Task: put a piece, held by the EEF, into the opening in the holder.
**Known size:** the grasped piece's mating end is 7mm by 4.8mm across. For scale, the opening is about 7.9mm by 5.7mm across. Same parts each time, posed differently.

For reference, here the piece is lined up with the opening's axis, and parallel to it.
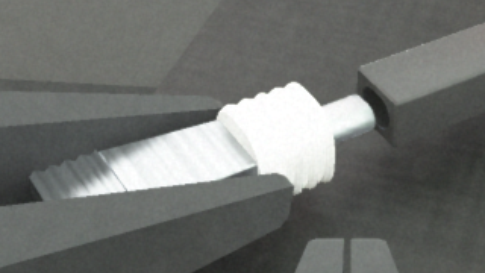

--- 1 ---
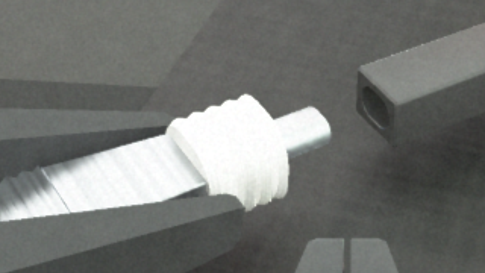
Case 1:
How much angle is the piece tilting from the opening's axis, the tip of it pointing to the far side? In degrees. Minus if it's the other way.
1
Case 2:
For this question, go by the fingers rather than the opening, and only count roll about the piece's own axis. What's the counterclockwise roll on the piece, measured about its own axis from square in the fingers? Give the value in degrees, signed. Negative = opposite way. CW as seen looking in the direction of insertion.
-2
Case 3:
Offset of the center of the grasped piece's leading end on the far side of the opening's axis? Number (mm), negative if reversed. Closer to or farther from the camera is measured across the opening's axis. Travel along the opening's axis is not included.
-3.2
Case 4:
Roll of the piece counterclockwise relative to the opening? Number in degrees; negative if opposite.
-2
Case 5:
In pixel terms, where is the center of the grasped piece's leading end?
(319, 124)
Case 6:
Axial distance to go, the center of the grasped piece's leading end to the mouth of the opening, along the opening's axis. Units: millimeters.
11.6 mm

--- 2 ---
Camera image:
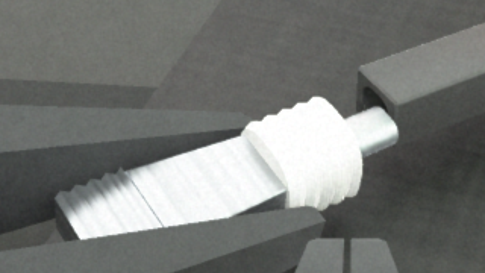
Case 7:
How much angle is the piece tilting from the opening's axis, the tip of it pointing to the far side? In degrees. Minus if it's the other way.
2
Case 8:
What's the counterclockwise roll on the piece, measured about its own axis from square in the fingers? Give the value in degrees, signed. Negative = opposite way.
-4
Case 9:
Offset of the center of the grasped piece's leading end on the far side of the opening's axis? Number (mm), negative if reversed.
-3.1
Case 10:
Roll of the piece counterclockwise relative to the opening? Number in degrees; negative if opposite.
-10
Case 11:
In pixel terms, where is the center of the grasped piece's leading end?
(385, 124)
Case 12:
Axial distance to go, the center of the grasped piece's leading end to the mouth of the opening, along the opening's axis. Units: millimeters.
0.9 mm

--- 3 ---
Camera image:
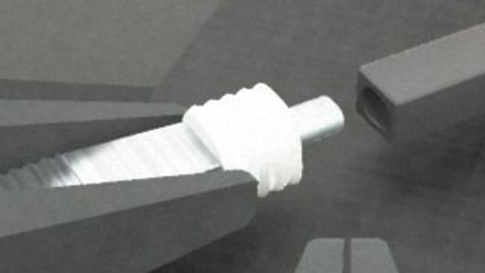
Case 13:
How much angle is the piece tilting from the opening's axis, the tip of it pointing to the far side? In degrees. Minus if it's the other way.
0
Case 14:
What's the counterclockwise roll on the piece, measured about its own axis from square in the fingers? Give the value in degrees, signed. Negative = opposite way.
-4
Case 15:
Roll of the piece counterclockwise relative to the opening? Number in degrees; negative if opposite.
2
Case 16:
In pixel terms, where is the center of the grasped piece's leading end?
(333, 113)
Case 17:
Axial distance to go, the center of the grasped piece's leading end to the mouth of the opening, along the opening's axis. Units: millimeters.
7.4 mm

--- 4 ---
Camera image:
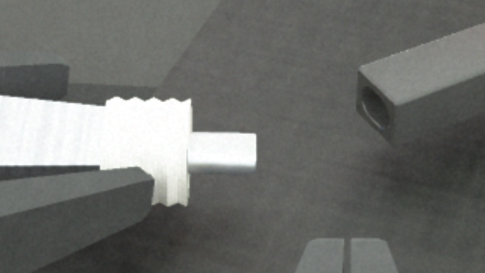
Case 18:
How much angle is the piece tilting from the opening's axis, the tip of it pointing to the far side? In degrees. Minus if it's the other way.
-21
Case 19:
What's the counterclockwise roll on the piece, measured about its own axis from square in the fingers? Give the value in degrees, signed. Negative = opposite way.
-8
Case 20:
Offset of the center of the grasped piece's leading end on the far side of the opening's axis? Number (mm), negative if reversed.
1.6
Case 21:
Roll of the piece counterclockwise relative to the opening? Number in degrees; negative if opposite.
-8
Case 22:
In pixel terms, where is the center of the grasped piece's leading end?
(255, 154)
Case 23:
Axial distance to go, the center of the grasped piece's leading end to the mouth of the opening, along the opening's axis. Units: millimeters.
21.4 mm

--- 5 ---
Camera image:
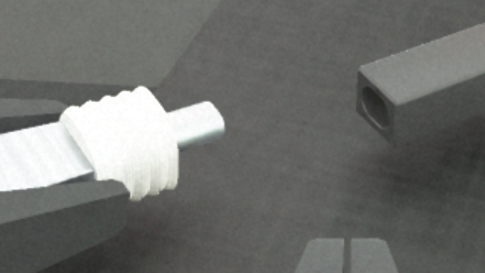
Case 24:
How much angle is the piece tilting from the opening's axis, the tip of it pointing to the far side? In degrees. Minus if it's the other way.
2
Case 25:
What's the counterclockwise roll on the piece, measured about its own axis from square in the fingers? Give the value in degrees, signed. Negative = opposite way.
-3
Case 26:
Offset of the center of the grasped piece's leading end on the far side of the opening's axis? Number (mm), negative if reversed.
6.4
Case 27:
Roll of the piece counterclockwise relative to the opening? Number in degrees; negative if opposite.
-3
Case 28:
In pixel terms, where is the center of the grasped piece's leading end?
(214, 119)
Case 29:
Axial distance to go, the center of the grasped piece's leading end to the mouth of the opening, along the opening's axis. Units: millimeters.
23.9 mm

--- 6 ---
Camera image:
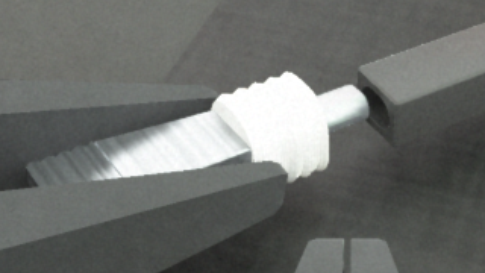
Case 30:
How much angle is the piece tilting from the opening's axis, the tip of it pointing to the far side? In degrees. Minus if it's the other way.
0
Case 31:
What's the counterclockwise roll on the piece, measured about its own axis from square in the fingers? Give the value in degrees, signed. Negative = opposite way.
5
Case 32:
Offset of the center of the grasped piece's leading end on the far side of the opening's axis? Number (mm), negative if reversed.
1.6
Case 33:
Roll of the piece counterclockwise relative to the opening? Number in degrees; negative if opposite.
5
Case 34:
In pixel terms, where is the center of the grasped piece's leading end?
(358, 101)
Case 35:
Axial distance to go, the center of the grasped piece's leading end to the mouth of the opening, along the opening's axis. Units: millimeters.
1.7 mm

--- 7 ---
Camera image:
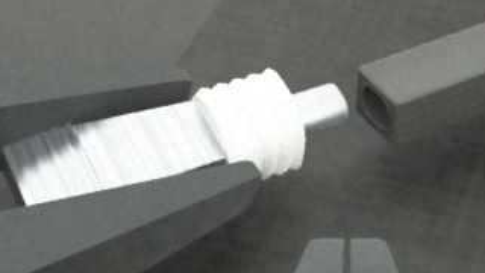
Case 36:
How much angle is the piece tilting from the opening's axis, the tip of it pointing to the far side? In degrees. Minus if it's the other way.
-2
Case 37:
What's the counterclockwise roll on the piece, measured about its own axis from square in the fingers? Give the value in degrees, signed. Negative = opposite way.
0
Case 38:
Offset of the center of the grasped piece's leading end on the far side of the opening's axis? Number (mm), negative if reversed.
3.0
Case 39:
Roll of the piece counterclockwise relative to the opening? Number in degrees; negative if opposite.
-12
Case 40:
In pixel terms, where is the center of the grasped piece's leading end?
(338, 102)
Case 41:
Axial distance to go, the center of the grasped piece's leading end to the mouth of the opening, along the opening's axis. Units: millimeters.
4.3 mm
